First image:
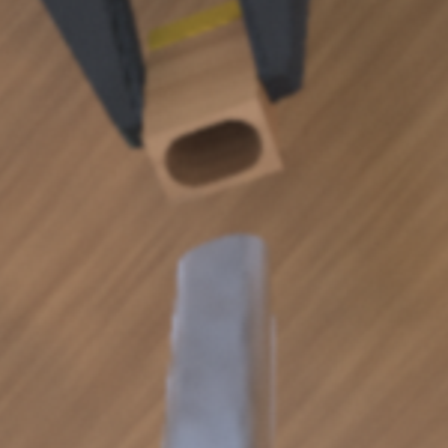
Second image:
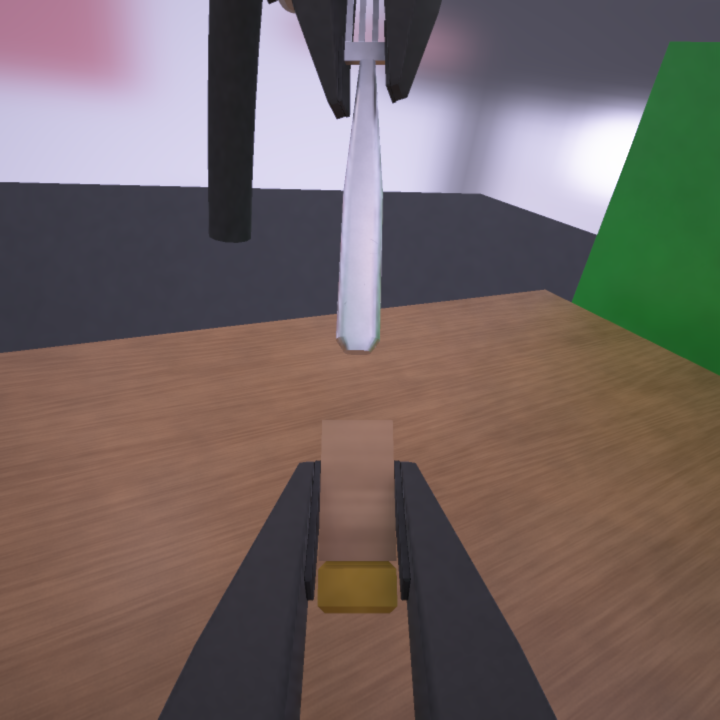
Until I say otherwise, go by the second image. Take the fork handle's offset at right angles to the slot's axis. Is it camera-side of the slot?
No.
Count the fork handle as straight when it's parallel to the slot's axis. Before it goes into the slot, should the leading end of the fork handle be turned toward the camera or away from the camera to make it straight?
toward
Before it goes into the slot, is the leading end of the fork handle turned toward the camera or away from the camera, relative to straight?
away
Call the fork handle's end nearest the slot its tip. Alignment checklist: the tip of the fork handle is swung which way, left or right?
left
